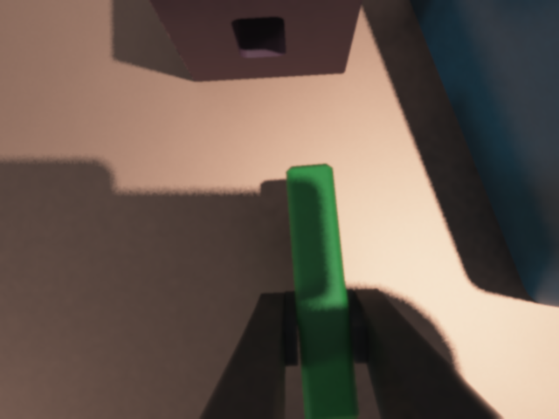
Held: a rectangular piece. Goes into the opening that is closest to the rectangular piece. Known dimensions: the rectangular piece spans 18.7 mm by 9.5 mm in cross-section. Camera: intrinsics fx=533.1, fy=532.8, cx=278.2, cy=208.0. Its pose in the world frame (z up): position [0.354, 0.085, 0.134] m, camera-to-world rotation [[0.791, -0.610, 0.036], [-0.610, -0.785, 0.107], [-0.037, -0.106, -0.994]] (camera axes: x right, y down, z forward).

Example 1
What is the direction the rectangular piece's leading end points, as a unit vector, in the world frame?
[0.54, 0.82, -0.20]

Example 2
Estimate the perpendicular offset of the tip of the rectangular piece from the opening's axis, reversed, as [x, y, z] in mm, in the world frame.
[-7.3, 5.1, 3.5]

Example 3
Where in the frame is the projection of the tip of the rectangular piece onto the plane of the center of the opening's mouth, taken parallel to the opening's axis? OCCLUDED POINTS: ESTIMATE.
[301, 43]

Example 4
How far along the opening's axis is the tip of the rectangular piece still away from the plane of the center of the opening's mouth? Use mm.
30 mm

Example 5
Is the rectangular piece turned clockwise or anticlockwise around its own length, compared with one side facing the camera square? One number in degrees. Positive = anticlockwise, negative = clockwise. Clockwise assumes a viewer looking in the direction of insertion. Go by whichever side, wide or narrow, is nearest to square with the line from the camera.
-2

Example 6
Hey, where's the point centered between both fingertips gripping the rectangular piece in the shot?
[319, 304]

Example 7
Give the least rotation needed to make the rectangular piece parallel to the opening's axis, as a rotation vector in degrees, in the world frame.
[10, -7, -2]

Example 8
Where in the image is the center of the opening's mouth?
[260, 38]

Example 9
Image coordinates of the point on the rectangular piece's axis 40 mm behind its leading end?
[326, 373]

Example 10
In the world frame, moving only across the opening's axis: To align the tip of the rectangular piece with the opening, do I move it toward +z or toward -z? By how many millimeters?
+z, 4 mm

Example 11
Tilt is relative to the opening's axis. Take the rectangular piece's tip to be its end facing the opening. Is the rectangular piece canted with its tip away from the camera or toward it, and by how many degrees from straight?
Tip away from the camera, 12°

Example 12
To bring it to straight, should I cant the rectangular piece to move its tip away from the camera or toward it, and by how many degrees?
Tip toward the camera, 12°

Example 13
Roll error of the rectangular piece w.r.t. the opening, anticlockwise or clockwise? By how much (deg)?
0°

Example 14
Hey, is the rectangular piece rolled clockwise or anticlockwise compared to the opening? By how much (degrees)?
0°

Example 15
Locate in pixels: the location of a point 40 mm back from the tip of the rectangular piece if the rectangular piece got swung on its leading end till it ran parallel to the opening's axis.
[318, 370]

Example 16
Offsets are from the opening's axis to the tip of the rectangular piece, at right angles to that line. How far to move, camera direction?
3 mm toward the camera.

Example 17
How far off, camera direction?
3 mm too far from the camera.

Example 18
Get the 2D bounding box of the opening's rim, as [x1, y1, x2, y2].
[229, 15, 286, 58]

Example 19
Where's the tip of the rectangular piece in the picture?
[308, 179]
